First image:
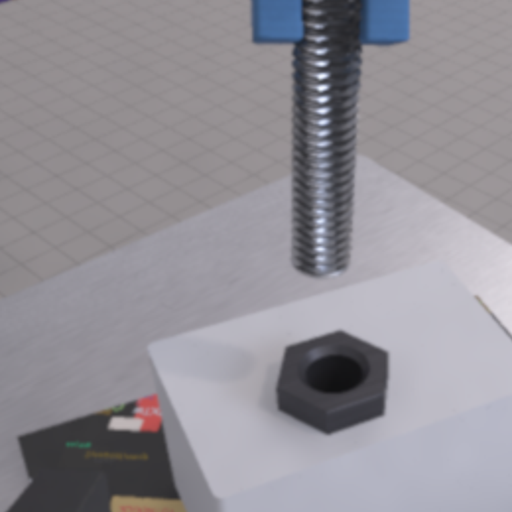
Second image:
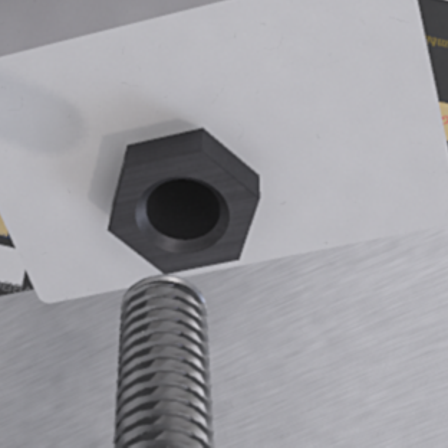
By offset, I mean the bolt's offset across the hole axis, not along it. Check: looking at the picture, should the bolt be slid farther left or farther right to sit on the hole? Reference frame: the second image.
Farther right

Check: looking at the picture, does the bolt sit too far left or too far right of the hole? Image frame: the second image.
Too far left

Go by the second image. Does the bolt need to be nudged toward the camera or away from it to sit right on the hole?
Away from it

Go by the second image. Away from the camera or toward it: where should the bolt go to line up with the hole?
Away from it

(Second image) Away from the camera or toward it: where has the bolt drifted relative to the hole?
Toward it

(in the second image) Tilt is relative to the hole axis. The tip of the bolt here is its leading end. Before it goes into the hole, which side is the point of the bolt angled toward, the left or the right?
It's angled toward the left.

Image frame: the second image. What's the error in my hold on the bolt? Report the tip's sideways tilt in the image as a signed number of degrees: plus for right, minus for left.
-4°

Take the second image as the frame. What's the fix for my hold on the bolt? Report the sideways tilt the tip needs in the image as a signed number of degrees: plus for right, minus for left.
4°
